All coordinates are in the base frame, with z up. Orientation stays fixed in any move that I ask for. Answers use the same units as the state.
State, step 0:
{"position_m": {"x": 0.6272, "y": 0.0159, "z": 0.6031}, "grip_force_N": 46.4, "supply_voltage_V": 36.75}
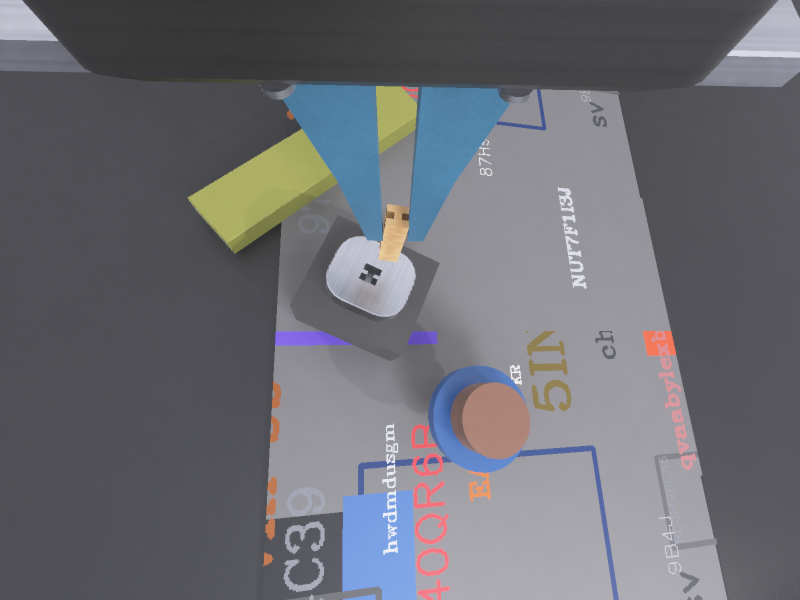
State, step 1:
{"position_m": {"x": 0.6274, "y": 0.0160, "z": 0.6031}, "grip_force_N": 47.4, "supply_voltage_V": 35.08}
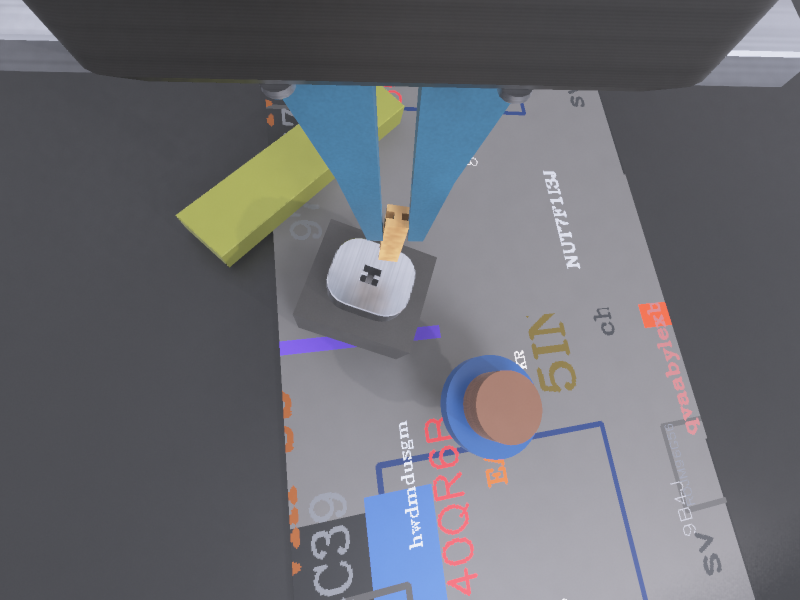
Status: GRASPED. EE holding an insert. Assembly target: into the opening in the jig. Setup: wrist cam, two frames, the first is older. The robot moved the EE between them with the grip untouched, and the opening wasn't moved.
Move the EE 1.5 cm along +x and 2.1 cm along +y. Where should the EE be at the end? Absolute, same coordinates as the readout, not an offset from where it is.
{"x": 0.6424, "y": 0.0370, "z": 0.6031}

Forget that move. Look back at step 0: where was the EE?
{"x": 0.6272, "y": 0.0159, "z": 0.6031}
